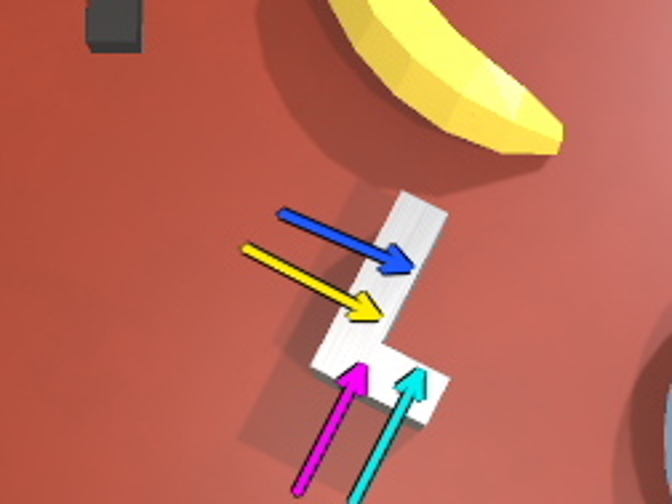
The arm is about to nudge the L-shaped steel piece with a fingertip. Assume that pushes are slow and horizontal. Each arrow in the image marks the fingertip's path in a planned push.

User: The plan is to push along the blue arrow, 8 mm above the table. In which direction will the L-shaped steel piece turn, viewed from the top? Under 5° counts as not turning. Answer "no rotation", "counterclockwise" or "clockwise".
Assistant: clockwise
